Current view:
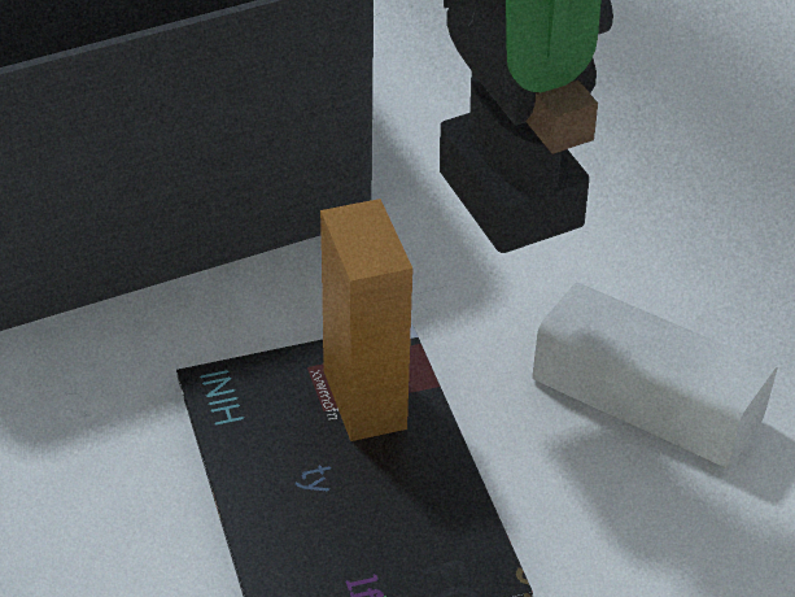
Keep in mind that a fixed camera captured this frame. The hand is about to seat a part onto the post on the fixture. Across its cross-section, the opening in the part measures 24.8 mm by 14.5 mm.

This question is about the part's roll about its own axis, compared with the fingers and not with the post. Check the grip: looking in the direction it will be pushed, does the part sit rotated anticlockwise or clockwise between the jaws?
It sits rotated anticlockwise between the jaws.

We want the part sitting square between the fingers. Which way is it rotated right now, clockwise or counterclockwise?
Right now it's rotated counterclockwise, by 3°.

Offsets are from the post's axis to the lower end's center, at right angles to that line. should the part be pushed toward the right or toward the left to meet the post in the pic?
toward the left

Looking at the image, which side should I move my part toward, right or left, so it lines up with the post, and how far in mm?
Left, 32 mm

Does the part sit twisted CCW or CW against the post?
It sits twisted 8° CCW.

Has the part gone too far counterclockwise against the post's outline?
Yes

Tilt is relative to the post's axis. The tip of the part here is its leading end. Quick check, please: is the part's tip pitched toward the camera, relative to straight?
No

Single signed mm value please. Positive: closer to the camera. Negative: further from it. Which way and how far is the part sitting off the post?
-11

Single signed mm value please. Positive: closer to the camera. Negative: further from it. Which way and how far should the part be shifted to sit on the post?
11

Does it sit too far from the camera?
Yes.
